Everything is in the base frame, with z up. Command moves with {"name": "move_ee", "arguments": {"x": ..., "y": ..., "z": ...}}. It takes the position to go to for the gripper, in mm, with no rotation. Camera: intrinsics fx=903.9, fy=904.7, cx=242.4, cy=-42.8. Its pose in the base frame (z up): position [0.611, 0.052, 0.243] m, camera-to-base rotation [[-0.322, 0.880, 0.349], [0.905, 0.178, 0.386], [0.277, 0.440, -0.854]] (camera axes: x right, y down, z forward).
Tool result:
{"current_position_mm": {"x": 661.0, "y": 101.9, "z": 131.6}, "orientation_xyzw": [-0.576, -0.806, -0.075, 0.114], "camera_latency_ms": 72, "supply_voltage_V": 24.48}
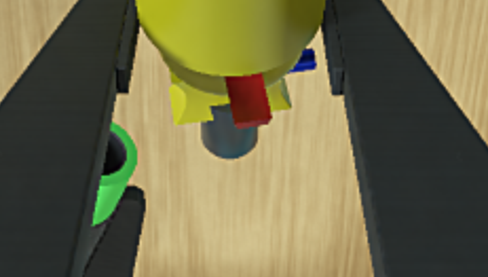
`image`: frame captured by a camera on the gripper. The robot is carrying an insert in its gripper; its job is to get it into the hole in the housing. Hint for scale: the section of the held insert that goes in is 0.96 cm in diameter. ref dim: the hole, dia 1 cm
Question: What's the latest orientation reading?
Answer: [-0.576, -0.806, -0.075, 0.114]
